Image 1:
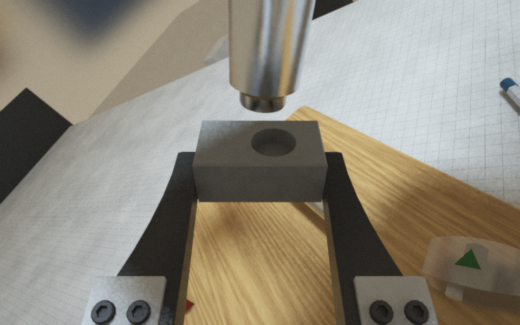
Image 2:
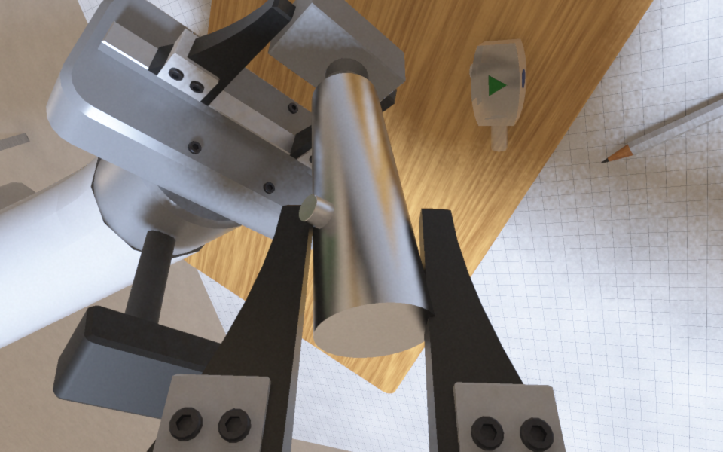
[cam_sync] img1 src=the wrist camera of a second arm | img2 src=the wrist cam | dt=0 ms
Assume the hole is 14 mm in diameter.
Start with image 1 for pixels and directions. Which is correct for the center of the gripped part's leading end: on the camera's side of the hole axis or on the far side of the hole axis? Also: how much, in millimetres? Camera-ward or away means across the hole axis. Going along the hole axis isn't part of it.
Far side, 3.1 mm
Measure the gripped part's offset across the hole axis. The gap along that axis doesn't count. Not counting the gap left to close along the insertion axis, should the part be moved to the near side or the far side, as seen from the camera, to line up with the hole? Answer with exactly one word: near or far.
near
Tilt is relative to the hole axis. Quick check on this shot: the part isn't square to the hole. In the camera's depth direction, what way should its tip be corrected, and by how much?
Away from the camera, 7°
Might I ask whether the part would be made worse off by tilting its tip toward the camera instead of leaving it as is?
Yes
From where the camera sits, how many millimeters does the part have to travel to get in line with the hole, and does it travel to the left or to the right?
3.6 mm, to the right
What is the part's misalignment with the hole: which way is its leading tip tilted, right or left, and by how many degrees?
Left, 4 degrees
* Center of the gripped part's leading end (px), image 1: (262, 102)
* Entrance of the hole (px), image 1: (273, 141)
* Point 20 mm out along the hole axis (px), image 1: (275, 83)
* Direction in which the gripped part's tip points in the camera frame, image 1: [-0.08, 0.81, 0.58]
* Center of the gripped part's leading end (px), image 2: (343, 88)
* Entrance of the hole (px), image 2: (346, 77)
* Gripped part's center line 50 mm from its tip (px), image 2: (360, 217)
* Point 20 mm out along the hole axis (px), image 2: (343, 119)
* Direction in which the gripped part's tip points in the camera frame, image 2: [-0.11, -0.79, 0.60]
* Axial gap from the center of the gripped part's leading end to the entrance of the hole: 11.8 mm
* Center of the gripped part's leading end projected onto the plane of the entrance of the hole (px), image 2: (345, 64)
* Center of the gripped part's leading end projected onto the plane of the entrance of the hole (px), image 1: (262, 135)
